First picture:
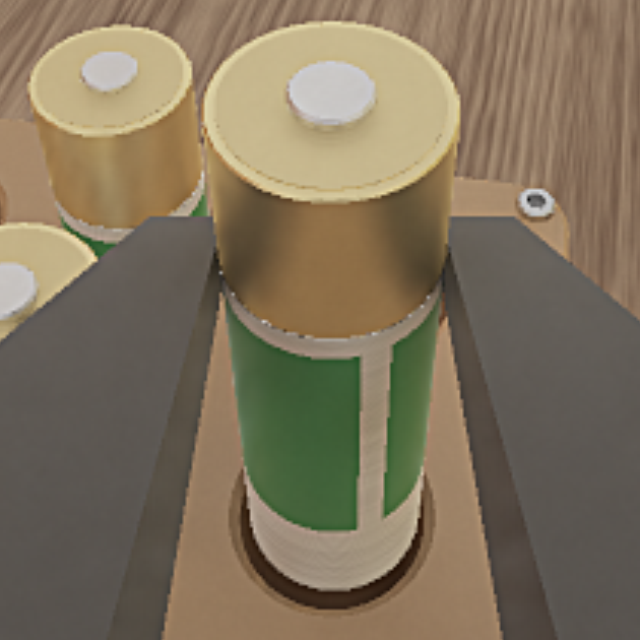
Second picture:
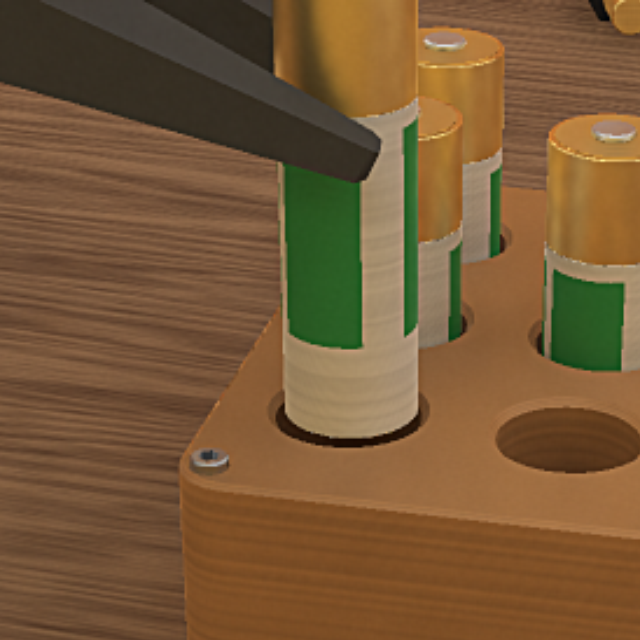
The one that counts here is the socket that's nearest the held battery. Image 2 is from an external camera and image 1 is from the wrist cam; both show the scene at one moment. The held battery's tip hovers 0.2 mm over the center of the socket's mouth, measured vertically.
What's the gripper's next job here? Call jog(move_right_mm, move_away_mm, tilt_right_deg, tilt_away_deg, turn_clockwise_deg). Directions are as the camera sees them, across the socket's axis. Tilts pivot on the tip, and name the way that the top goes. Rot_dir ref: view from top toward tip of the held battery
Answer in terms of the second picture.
jog(-0.5, 0.3, 0, 0, 0)
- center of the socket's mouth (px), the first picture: (332, 510)
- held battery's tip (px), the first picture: (334, 506)
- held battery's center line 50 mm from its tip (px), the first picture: (332, 255)
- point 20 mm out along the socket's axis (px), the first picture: (332, 426)
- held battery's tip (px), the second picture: (351, 409)
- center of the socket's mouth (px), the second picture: (348, 409)
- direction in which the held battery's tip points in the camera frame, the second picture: [-0.03, 0.86, 0.51]
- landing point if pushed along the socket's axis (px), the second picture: (351, 410)
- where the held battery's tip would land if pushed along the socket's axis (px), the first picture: (334, 506)
